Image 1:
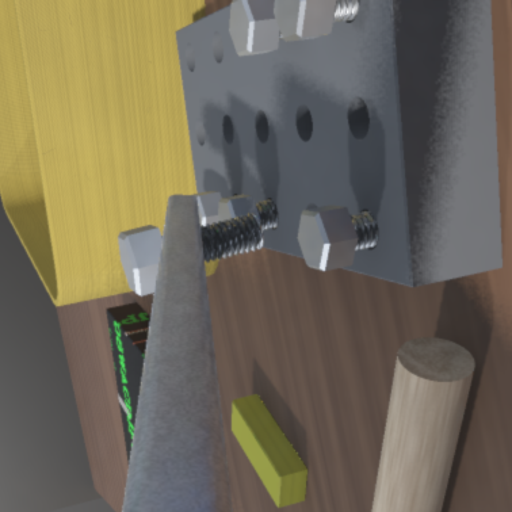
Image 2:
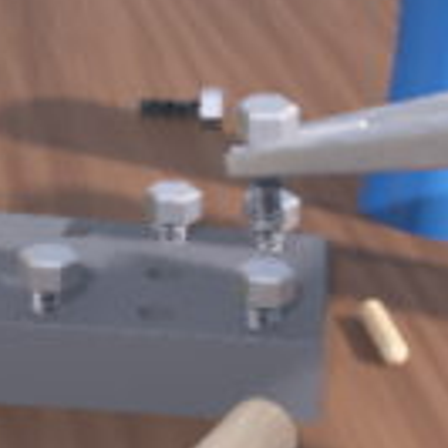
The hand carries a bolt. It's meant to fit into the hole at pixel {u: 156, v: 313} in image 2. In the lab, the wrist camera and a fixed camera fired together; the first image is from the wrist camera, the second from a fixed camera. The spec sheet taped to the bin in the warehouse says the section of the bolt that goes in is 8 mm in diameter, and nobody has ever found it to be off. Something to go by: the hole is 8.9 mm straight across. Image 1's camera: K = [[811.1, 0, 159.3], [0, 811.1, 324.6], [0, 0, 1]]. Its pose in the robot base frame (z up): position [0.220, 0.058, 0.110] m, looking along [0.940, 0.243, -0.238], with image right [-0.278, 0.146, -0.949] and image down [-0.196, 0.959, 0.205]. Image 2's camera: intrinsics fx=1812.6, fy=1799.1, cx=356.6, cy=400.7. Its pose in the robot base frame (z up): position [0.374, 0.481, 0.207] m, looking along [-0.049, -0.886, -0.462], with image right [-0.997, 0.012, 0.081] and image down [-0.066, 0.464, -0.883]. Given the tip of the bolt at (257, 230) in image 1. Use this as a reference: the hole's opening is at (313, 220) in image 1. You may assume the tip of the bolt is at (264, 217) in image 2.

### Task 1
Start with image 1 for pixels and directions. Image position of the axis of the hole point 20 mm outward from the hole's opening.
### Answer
(238, 235)

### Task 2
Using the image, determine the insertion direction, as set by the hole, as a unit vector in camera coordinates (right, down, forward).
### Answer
[0.95, -0.20, 0.24]

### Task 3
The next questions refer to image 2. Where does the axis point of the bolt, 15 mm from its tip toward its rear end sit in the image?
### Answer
(265, 158)

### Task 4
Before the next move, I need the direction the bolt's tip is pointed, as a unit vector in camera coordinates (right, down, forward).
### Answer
[-0.04, 0.85, 0.52]

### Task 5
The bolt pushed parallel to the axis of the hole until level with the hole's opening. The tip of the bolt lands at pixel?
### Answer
(258, 312)

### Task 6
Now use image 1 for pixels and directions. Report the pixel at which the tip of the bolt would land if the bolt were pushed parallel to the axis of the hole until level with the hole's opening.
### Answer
(363, 210)

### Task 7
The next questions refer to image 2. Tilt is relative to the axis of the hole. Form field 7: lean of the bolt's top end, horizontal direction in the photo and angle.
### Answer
Left, 2°

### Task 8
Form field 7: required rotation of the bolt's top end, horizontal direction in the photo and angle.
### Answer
Right, 2°

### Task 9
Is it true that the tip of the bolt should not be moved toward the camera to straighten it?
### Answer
No

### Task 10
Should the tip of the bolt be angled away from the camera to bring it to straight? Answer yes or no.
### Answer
no

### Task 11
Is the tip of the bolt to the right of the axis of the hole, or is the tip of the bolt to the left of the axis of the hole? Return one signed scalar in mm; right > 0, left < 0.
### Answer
24.6

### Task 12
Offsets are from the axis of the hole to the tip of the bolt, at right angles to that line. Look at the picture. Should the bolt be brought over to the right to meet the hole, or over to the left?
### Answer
left

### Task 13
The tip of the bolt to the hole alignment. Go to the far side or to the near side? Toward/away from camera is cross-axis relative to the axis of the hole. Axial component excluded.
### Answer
Near side

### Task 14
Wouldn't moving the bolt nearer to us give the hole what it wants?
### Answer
Yes

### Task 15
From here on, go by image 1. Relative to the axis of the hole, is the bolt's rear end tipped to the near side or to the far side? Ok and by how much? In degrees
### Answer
3° to the far side

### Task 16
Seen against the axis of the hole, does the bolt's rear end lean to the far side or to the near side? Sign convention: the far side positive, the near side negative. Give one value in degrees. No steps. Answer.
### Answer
3
